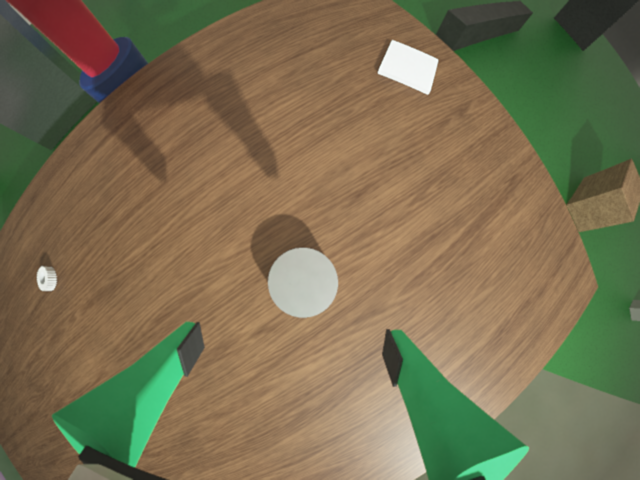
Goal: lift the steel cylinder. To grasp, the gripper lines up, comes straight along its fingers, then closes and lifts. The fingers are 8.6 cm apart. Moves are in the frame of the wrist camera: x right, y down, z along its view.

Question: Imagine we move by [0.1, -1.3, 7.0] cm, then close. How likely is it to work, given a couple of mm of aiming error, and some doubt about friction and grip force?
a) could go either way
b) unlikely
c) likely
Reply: a
